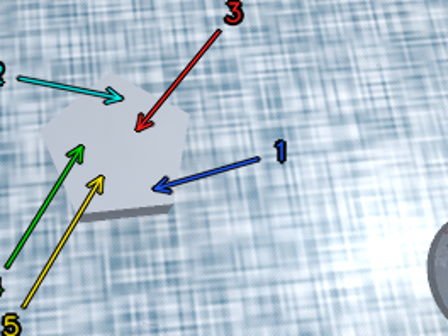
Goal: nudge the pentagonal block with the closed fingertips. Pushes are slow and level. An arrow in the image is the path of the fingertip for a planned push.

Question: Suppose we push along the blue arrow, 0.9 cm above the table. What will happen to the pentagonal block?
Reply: It slides, and turns clockwise by about 10° (seen from above).

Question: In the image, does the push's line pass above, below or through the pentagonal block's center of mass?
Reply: Below it

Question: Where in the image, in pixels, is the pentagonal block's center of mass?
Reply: (117, 153)

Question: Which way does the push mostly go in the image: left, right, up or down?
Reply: left

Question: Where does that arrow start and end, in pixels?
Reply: From (257, 159) to (155, 188)
